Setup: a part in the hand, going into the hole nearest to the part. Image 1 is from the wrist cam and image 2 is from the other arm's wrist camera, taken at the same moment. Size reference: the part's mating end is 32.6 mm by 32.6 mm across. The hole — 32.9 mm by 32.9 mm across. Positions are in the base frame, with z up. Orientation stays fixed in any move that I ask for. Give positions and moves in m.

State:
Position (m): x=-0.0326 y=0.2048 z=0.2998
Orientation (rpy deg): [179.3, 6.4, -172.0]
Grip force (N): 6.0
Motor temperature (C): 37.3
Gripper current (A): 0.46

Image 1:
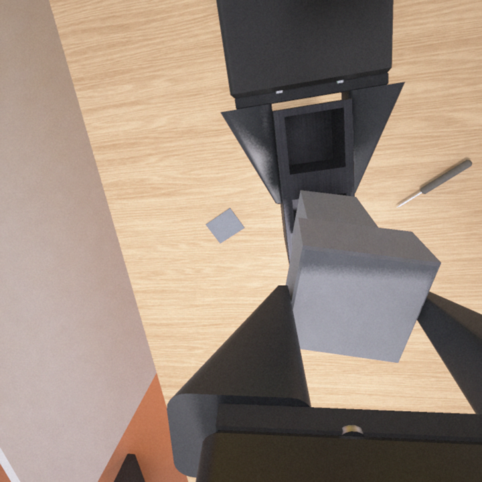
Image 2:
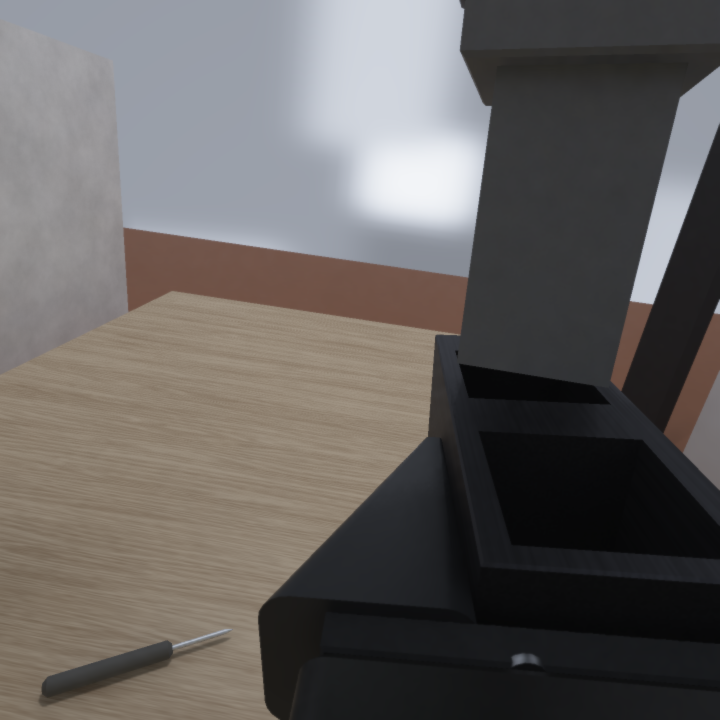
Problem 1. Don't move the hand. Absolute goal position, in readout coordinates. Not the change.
x=-0.0326 y=0.2048 z=0.2998
